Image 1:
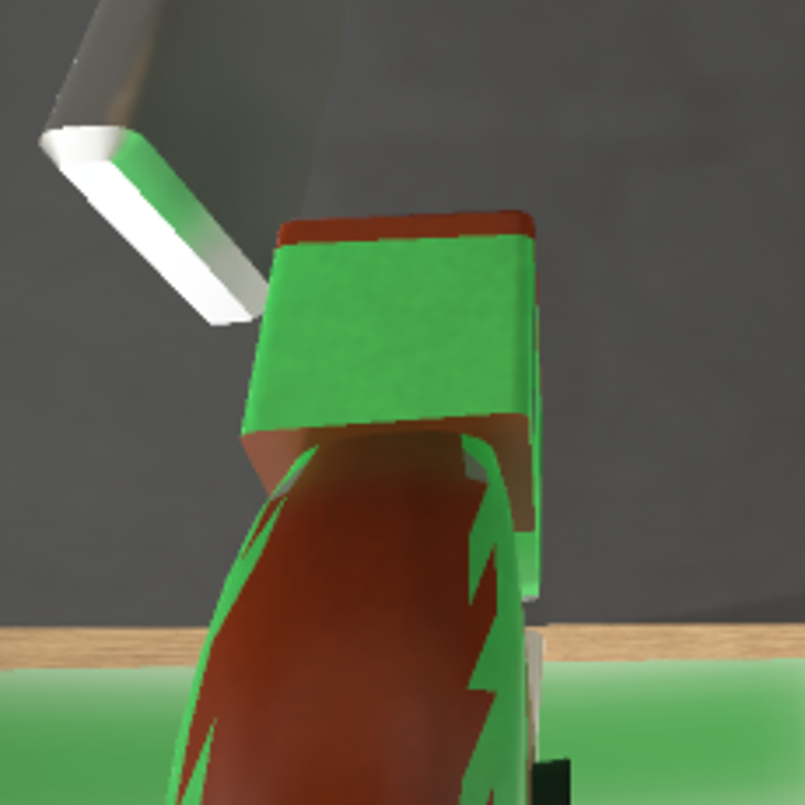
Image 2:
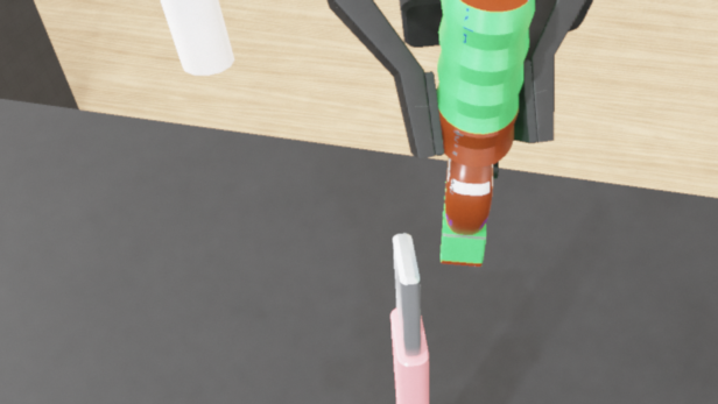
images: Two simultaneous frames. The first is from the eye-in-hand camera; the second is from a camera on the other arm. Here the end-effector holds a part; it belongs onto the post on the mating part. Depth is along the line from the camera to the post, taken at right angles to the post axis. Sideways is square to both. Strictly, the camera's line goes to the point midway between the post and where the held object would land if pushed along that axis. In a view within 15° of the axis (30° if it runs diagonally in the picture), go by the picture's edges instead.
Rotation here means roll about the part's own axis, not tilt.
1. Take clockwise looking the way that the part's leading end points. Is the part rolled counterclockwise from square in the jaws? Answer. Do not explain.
No

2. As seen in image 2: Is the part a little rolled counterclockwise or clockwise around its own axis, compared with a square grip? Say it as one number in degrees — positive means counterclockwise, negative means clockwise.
-13

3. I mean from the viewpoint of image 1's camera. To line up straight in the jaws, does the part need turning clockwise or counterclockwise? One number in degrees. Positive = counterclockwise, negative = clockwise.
+13

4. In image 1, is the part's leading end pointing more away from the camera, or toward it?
Away

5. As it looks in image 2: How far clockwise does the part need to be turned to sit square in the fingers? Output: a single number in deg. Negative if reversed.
-13
